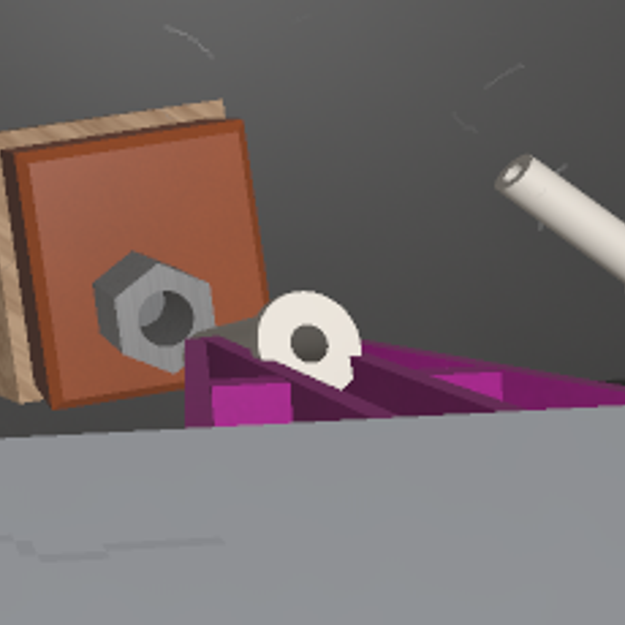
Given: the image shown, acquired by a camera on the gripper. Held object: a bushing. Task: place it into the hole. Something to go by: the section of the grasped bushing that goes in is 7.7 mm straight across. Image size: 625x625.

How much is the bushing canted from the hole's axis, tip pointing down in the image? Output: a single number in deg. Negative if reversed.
+17
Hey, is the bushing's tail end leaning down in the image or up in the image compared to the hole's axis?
Up
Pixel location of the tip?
(212,360)
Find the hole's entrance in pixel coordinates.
(166,318)
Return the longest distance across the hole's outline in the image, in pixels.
56
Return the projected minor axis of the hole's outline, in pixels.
55
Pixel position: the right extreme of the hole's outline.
(193,318)
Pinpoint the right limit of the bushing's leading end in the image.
(242,359)
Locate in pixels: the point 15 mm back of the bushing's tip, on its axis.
(256,352)
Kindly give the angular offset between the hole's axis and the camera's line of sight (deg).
21
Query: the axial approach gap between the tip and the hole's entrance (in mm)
20.6
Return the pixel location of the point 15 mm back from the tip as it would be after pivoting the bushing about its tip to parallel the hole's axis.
(260,392)
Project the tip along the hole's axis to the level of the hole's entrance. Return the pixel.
(162,325)
